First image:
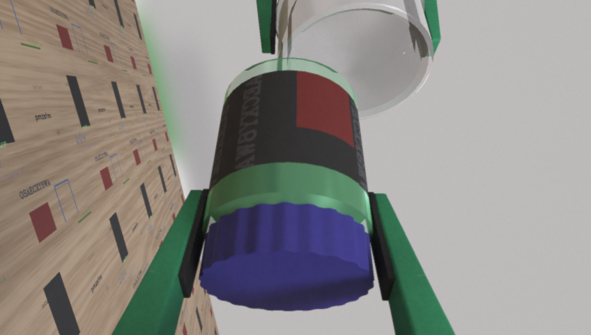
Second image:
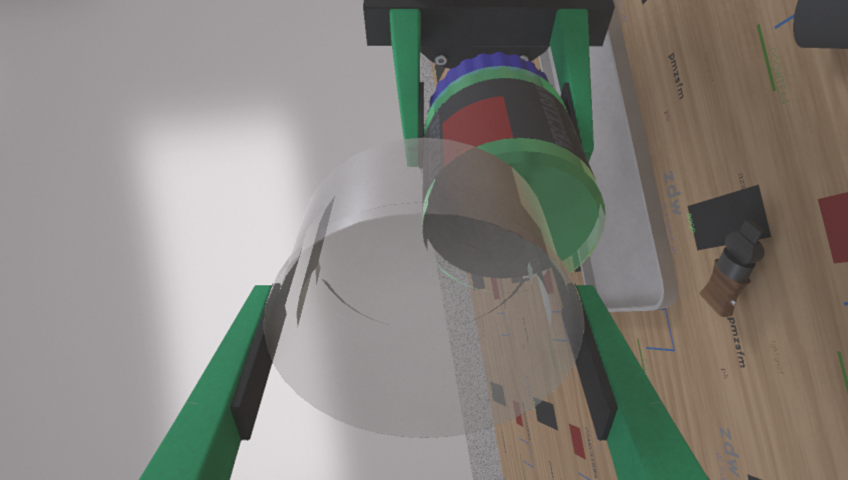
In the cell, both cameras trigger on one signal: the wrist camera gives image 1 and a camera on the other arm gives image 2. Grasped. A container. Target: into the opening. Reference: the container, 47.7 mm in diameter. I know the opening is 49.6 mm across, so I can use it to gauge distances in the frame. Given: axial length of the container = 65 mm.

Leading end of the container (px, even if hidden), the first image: (290, 108)
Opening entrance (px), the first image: (353, 72)
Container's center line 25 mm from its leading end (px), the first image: (289, 163)
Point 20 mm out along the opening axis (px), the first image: (358, 113)
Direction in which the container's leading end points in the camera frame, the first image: [0.01, -0.81, 0.59]
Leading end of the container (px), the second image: (513, 234)
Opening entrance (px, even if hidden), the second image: (424, 248)
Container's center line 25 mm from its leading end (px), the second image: (503, 180)
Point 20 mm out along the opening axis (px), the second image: (424, 202)
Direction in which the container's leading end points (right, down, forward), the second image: [-0.01, 0.65, -0.76]
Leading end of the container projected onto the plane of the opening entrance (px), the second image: (521, 266)
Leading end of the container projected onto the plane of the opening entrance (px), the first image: (290, 81)

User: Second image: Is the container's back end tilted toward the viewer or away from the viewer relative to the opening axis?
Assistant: Toward

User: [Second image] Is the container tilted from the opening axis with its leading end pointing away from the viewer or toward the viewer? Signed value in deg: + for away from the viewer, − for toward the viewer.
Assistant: 4

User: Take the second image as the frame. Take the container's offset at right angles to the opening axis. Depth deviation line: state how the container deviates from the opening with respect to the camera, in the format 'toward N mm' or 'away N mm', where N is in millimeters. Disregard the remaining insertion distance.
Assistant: away 8.8 mm

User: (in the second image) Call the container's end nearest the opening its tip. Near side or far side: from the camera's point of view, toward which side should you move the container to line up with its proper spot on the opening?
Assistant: Near side

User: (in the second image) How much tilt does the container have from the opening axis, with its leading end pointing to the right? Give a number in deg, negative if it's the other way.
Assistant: -1

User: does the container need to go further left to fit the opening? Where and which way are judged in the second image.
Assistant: yes
